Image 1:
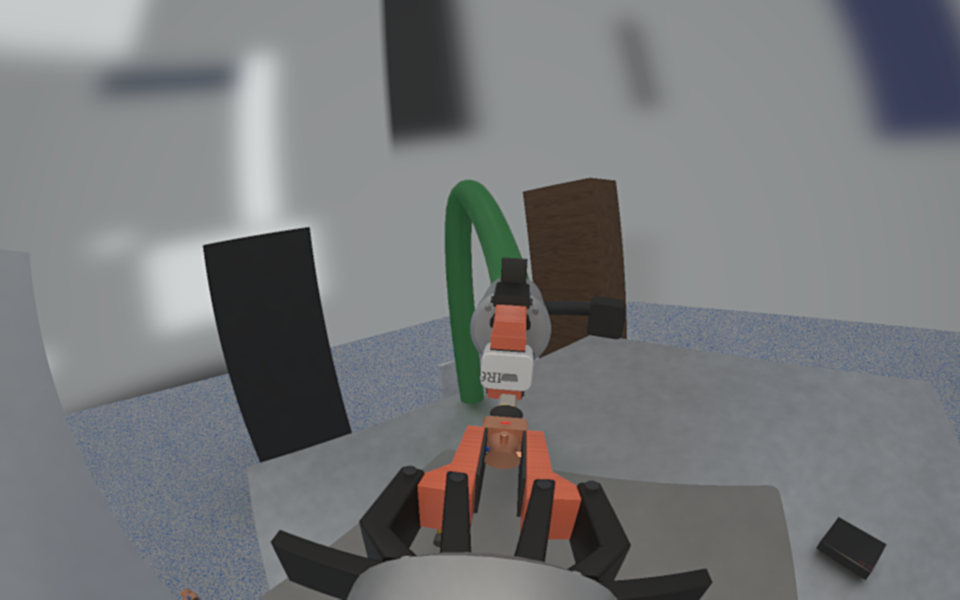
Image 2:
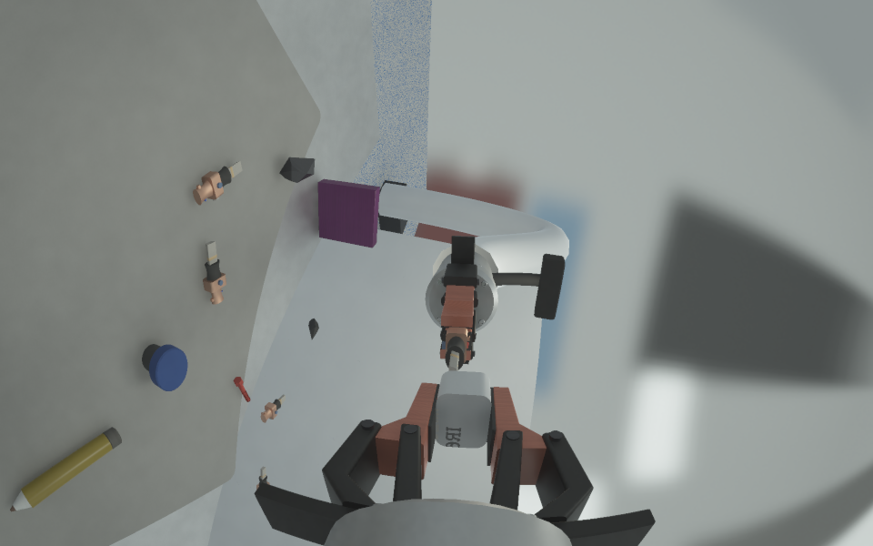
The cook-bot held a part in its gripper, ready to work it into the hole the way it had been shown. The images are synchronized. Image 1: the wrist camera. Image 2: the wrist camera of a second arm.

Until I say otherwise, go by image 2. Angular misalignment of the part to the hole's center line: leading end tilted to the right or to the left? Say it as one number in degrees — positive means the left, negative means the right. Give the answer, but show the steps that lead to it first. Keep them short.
Leading end at (452, 374)
50 mm back along its center line: (457, 335)
If it were straight, that would be at (457, 335)
The difference has a component of 0.2 px to the left
At about 1.55 px/mm, that's 0.2 / 1.55 = 0.1 mm
Its back end leans asin(0.1 / 50) = 0° that way
Final answer: 0
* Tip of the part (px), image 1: (508, 397)
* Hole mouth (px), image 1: (509, 377)
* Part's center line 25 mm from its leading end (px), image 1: (505, 423)
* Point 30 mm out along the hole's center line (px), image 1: (507, 403)
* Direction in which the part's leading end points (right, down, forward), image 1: [0.11, -0.21, 0.97]
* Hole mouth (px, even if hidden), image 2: (458, 393)
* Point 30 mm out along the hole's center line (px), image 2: (461, 363)
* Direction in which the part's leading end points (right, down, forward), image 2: [-0.11, 0.22, -0.97]
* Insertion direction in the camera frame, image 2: [-0.11, 0.22, -0.97]
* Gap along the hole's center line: 17.3 mm
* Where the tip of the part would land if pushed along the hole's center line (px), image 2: (450, 393)
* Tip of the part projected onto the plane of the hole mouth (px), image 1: (509, 383)
